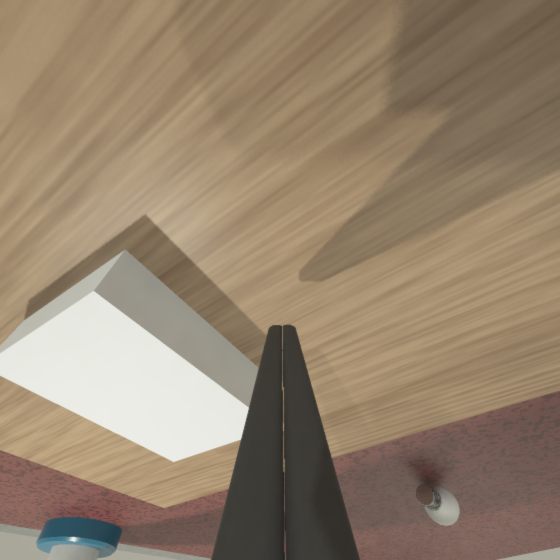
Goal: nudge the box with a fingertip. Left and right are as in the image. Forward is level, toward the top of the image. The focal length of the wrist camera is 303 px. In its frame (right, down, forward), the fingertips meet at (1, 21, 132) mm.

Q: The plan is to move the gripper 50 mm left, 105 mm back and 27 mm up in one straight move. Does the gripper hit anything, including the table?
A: No.
